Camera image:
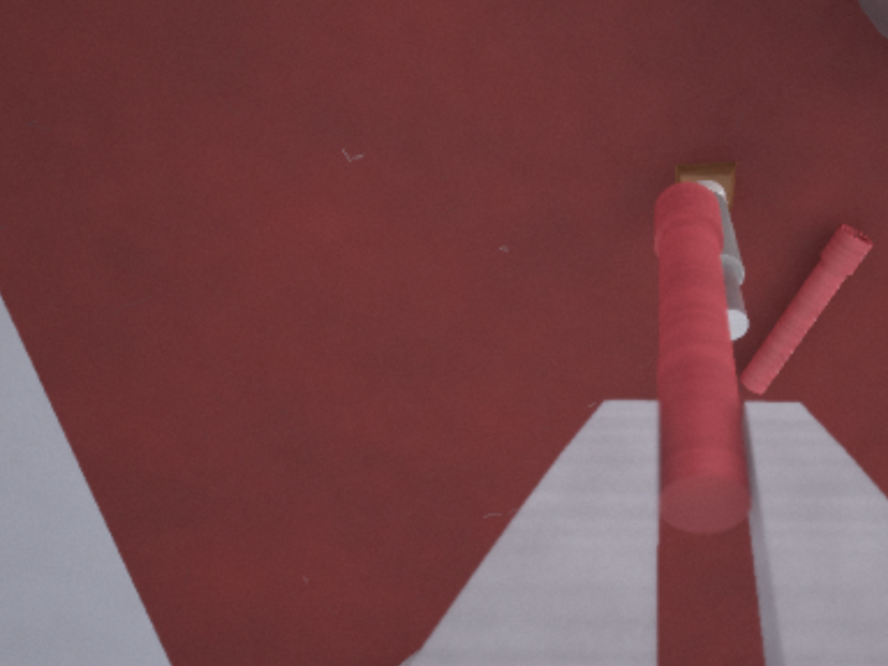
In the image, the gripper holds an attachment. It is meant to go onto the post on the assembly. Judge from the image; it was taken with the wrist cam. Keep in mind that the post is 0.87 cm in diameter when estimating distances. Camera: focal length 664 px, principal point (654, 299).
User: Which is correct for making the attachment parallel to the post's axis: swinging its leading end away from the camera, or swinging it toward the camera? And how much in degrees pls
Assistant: 4° away
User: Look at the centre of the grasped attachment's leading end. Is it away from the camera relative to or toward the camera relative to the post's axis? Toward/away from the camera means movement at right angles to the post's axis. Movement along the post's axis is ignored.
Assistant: Toward
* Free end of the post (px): (729, 325)
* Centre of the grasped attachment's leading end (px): (687, 210)
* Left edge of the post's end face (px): (711, 328)
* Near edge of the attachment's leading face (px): (681, 181)
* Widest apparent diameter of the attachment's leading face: 65 px
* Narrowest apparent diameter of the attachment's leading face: 57 px
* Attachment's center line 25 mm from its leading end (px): (691, 279)
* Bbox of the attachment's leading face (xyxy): [654, 181, 719, 238]
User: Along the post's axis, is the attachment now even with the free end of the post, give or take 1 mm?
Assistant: Yes
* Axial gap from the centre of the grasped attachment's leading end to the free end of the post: 0.6 mm
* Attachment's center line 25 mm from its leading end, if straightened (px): (695, 271)
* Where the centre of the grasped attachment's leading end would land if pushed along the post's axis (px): (686, 209)
